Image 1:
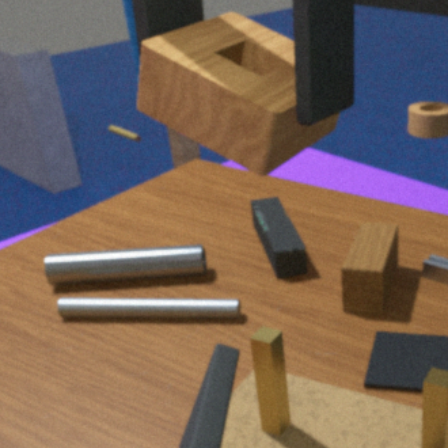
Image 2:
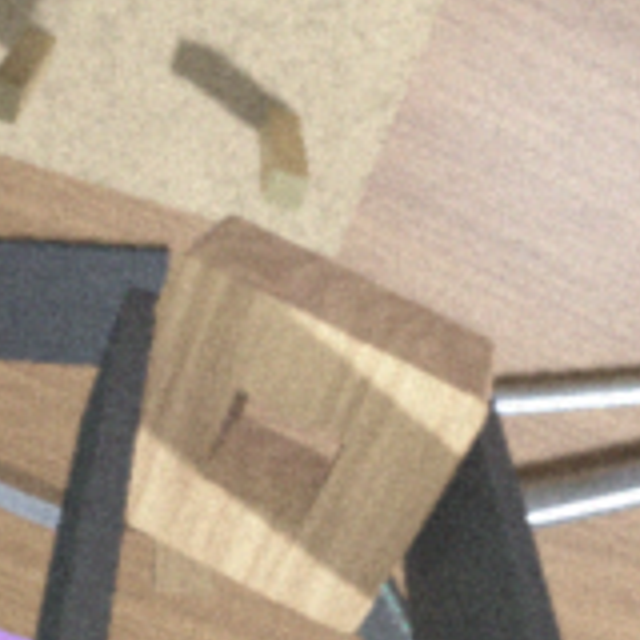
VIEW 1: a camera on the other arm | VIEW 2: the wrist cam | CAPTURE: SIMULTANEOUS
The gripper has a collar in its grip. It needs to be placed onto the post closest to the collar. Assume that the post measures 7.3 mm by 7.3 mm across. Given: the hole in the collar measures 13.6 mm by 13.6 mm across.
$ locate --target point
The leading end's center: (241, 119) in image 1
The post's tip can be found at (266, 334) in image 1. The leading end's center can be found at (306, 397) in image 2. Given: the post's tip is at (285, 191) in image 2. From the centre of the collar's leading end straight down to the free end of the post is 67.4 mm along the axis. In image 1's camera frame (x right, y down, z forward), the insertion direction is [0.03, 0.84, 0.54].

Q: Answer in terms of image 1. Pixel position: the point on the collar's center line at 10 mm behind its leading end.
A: (248, 83)

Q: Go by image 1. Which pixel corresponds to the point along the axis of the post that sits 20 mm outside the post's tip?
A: (259, 278)

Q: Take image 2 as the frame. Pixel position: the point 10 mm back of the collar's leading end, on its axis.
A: (285, 433)

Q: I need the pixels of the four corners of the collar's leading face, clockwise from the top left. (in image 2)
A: (227, 208), (503, 344), (376, 561), (136, 439)

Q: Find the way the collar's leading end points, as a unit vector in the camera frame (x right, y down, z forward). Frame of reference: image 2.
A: [0.25, -0.29, 0.92]

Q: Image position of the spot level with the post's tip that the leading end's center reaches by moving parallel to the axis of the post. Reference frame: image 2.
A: (285, 191)

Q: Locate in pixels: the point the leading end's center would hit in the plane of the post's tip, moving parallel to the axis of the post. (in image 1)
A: (266, 334)

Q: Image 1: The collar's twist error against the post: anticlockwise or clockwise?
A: The twist error is clockwise.

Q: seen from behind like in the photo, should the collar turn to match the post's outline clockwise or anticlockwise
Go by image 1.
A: anticlockwise

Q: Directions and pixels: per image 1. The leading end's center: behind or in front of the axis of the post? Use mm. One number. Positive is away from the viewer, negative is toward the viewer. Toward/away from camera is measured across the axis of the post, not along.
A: 0

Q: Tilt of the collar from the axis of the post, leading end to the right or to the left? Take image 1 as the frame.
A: left

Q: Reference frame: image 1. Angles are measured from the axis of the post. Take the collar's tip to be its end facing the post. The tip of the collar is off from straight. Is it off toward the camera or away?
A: away

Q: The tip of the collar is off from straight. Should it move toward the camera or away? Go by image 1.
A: toward

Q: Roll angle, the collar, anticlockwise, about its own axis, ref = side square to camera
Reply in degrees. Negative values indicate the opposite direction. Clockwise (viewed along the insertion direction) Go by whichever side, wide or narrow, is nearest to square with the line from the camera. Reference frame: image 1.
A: -29

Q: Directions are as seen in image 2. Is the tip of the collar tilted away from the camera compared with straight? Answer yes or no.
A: yes

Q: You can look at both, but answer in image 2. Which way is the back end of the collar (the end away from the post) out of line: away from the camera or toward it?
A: Toward it
